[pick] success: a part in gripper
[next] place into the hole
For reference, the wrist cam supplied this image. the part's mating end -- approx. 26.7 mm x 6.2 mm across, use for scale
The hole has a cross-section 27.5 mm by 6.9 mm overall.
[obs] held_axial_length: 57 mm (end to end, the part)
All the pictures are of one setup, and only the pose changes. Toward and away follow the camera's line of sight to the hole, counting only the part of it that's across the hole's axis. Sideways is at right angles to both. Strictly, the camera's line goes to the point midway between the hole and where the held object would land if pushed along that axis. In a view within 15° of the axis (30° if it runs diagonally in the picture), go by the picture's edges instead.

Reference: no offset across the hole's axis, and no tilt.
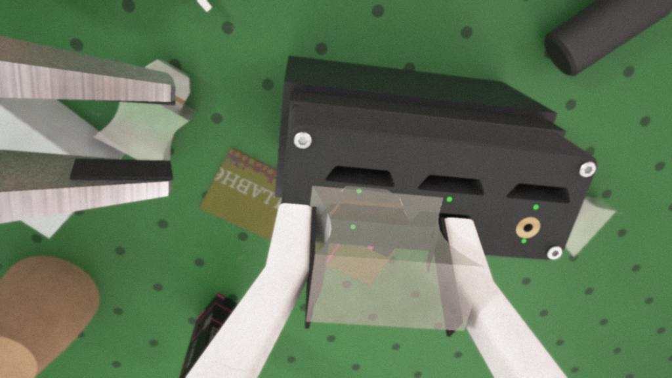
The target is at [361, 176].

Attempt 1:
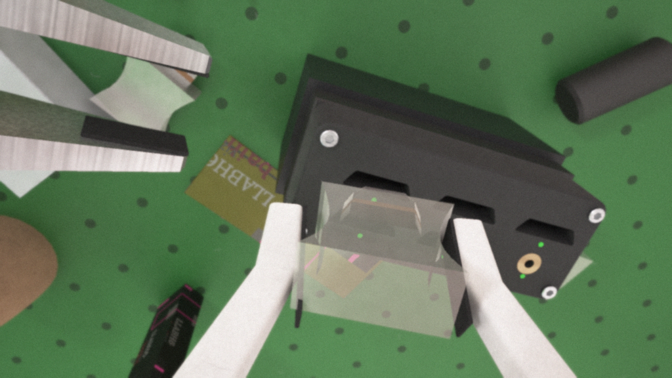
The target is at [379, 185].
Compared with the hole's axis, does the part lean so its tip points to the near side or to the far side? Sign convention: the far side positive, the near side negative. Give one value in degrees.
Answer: 5
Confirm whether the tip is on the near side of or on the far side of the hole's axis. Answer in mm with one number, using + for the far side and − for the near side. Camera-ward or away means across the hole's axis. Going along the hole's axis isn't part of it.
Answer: 0
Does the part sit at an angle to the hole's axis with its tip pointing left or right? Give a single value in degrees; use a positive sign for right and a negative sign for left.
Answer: 10
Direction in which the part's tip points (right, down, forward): [0.13, -0.41, 0.90]

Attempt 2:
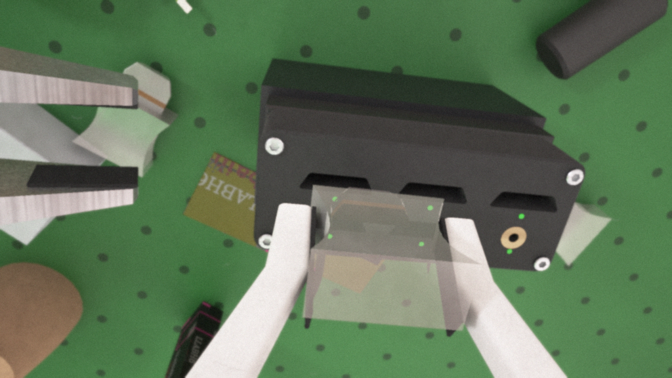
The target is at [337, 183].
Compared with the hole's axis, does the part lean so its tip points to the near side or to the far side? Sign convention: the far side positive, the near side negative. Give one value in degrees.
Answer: 2
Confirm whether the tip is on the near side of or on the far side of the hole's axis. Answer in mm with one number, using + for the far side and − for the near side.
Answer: 4
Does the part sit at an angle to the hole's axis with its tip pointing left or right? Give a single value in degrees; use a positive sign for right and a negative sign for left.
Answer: 1
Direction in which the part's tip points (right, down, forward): [-0.03, -0.41, 0.91]

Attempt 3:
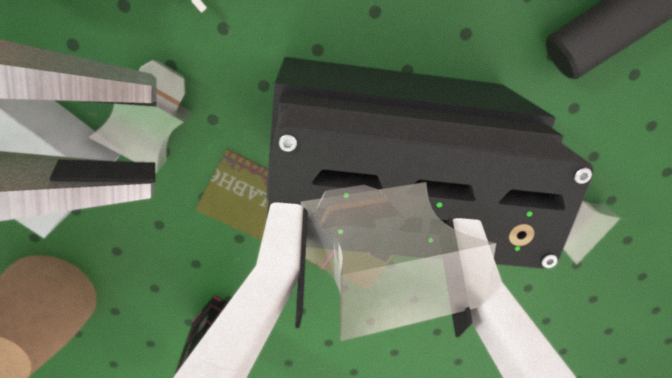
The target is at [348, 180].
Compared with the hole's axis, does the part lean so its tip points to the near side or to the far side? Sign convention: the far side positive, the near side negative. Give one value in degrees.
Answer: -3
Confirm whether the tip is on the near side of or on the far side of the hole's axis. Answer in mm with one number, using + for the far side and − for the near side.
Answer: -1
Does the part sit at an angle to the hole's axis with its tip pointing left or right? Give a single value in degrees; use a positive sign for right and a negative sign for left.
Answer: -16
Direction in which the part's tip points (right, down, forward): [-0.31, -0.43, 0.85]

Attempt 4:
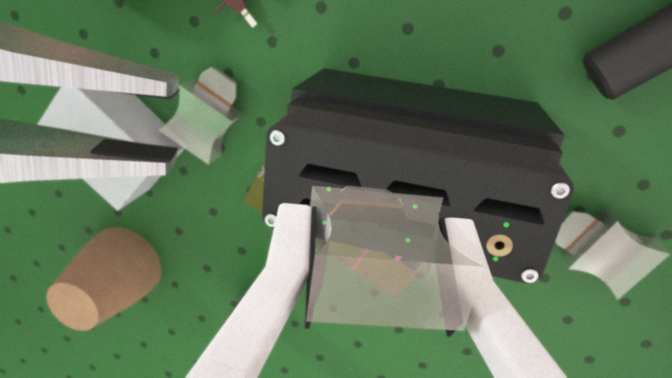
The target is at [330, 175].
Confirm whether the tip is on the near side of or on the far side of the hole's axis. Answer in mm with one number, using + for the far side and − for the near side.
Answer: -12
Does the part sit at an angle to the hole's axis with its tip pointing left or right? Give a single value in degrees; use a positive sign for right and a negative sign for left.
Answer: -15
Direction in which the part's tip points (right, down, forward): [-0.06, -0.44, 0.90]

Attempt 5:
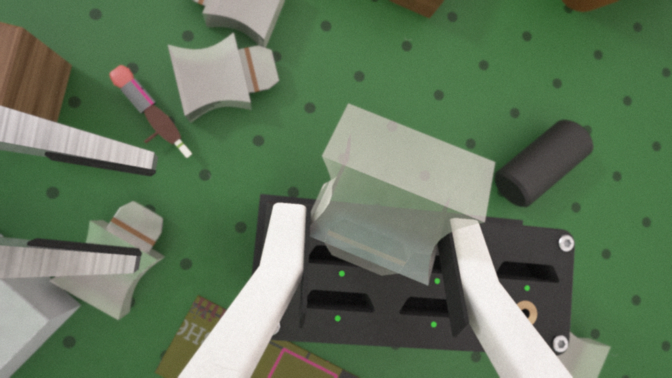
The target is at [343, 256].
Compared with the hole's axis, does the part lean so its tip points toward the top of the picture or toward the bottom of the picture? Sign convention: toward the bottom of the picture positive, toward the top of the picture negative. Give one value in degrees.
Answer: 31
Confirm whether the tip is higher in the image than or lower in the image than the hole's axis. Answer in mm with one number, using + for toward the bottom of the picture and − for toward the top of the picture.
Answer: 0
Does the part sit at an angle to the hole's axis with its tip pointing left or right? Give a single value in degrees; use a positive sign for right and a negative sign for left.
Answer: -4
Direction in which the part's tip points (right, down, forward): [-0.19, 0.56, 0.80]

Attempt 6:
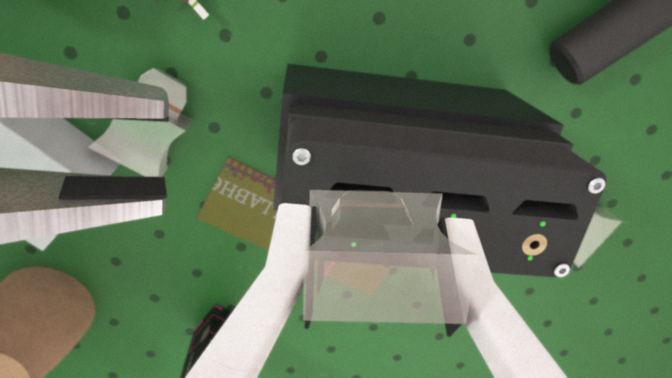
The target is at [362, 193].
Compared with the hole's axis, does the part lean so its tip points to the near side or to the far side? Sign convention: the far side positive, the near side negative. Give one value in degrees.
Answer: 4
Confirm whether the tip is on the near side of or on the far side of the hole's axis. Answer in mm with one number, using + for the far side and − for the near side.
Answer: -1
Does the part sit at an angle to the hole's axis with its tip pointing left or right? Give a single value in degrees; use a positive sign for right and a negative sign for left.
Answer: 2
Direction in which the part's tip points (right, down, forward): [-0.01, -0.38, 0.92]
